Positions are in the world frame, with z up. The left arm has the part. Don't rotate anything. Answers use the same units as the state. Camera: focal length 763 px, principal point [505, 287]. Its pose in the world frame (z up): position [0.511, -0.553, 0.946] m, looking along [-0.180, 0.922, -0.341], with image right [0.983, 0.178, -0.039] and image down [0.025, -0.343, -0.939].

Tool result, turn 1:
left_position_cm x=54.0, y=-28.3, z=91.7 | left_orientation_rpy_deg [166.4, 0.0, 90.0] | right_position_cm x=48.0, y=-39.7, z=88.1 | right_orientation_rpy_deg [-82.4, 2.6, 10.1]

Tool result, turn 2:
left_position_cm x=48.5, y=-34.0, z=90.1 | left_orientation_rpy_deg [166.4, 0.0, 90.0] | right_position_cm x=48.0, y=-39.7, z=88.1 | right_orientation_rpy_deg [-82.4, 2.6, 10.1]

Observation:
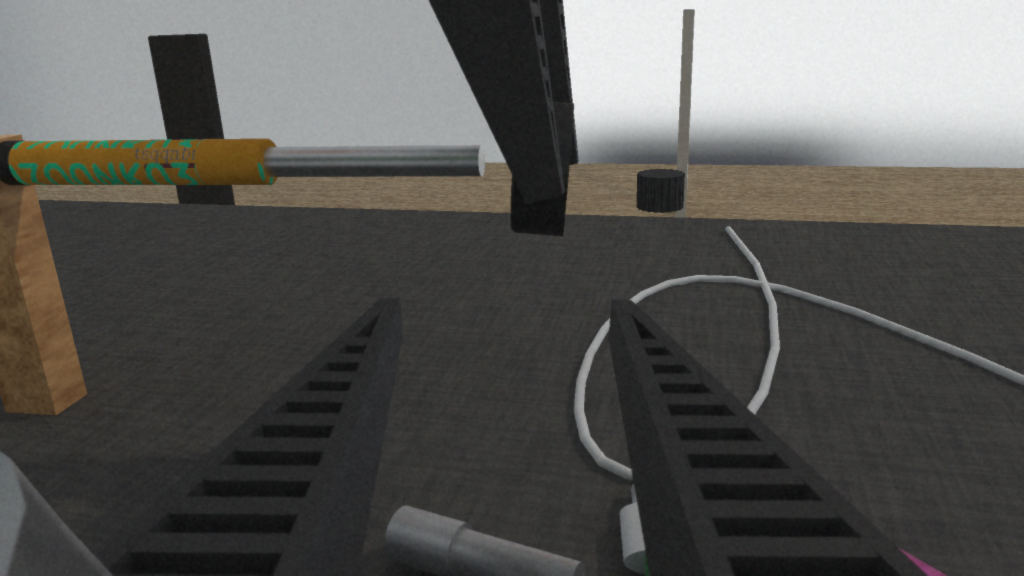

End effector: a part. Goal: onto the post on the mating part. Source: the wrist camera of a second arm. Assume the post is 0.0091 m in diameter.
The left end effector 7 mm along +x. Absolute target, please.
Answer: x=49.2, y=-34.0, z=90.1

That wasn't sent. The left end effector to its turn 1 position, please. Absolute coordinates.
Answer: x=54.0, y=-28.3, z=91.7

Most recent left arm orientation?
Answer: [166.4, 0.0, 90.0]
